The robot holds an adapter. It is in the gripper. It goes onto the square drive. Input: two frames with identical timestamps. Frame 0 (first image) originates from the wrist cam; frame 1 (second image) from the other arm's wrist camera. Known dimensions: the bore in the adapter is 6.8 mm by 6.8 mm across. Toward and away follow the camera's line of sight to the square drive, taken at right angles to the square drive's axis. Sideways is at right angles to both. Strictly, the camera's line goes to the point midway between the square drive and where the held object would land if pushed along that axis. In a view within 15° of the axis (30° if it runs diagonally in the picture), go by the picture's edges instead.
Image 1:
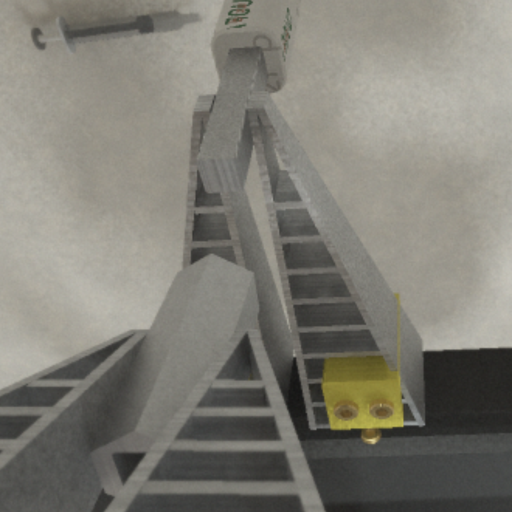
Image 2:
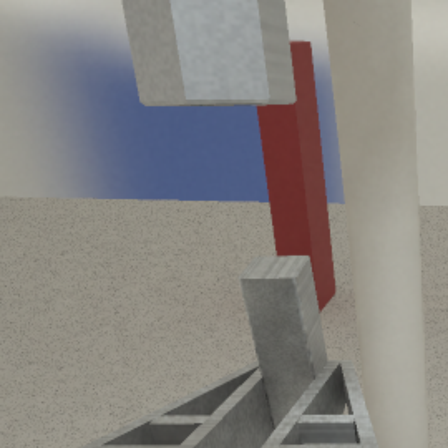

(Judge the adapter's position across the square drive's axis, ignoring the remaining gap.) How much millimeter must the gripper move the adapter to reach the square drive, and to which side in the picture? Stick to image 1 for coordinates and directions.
3.7 mm to the left

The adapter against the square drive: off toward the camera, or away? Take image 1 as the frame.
away

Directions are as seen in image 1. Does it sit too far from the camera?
Yes.

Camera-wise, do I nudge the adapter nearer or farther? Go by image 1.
nearer

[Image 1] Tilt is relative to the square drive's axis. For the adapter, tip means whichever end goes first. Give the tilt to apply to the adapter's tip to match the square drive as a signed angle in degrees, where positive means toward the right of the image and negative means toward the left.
-5°

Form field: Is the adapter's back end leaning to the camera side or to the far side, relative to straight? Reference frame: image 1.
The back end leans 11° to the camera side.

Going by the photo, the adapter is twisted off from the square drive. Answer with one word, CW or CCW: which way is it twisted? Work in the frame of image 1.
CW

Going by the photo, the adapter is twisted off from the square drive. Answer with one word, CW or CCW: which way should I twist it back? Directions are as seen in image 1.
CCW
